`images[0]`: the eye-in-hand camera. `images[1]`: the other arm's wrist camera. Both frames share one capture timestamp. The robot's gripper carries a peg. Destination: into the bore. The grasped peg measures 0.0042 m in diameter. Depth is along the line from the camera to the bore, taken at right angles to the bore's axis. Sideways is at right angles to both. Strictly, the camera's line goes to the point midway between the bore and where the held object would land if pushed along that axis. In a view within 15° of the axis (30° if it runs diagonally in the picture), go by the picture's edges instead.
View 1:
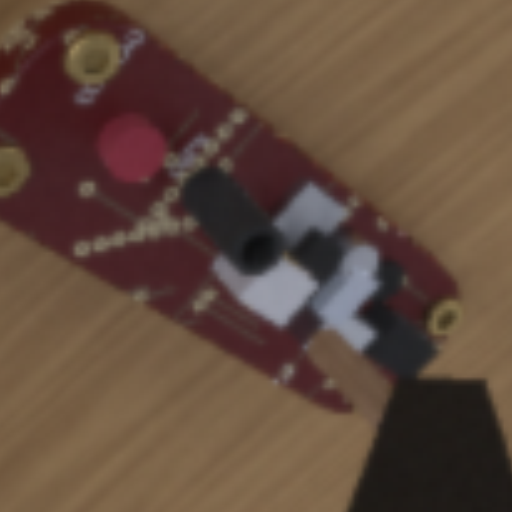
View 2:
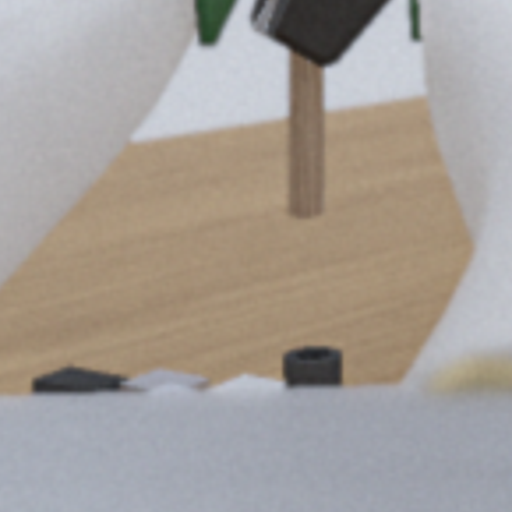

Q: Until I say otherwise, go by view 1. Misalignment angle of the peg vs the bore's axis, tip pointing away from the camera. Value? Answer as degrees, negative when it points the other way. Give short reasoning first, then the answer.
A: If it were straight, the peg would be seen about 45° from end-on
It's seen about 41° from end-on
Its rear end leans 45 - 41 = 4° toward the camera, so its tip points away from the camera
Final answer: 4
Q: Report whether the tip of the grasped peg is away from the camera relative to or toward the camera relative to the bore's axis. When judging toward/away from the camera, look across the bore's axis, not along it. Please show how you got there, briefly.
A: View 1: tip at [325, 345], bore at [259, 250]
View 2: tip at [305, 213], bore at [312, 354]
Let g be the gap along the axis, d the offset away from view 1's camera, and s the offset to the right in view 1
s ≈ -1.3 mm
In view 1 it looks 12.1 mm out along the axis: 0.65 g + 0.76 d = 12.1
In view 2 it looks 16.2 mm out along the axis: 0.96 g + 0.22 d - 0.18 s = 16.2
Solving: g = 16.1 mm, d = 2.1 mm
Final answer: away
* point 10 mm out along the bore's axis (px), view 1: [298, 296]
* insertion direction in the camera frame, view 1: [-0.51, -0.64, 0.58]
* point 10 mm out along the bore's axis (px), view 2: [310, 270]
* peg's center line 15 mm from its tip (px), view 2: [305, 87]
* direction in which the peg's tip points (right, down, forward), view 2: [-0.02, 0.99, 0.15]
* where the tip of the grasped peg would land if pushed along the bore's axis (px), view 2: [308, 348]
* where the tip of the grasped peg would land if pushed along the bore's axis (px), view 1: [260, 269]
